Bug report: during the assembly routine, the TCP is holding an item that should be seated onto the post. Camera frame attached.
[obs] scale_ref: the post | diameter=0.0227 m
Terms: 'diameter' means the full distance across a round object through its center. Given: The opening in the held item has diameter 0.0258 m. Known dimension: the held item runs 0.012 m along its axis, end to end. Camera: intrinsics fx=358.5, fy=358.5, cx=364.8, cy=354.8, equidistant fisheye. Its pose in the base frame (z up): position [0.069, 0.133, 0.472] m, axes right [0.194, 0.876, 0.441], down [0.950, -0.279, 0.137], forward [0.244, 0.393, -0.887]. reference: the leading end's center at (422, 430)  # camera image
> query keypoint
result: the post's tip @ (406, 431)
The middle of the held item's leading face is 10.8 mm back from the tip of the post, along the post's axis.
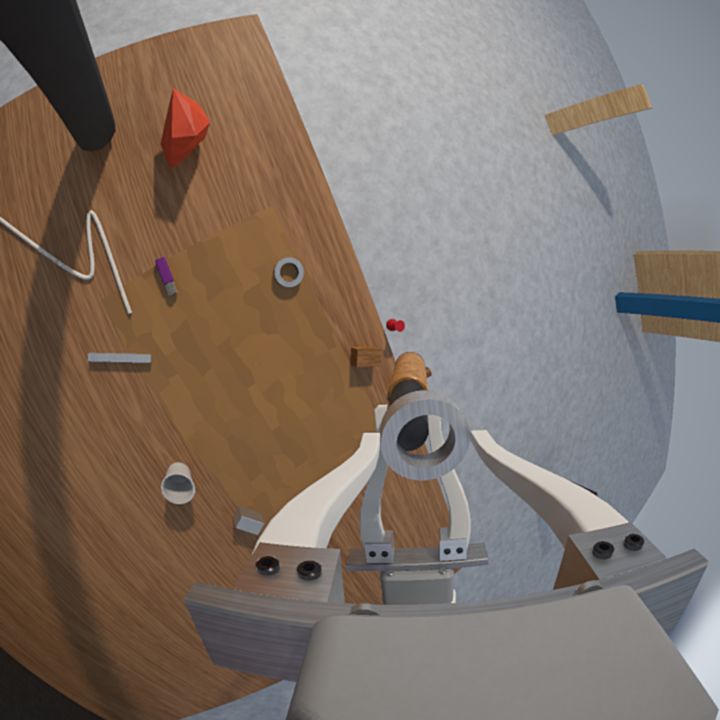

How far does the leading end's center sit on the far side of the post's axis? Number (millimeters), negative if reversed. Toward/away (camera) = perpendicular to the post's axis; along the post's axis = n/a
-5
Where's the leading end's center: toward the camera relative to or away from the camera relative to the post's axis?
toward
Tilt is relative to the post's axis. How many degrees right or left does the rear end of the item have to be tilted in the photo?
7° left.
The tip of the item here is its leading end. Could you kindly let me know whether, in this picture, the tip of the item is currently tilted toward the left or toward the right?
The tip is tilted toward the left.
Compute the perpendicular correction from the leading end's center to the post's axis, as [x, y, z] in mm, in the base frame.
[3.6, -7.2, -4.4]
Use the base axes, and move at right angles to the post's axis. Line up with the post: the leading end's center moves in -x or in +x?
+x
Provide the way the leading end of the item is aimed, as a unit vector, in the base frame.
[0.02, 0.45, -0.89]
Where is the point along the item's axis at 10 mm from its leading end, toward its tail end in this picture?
(425, 440)
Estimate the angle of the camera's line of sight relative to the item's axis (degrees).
27°
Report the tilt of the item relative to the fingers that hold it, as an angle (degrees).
7°
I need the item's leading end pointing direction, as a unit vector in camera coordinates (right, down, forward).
[0.01, -0.23, 0.97]
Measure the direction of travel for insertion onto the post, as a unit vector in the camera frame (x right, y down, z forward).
[0.13, -0.18, 0.97]
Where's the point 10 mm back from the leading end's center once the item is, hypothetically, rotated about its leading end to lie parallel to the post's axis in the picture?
(422, 439)
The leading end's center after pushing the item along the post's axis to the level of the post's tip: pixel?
(421, 421)
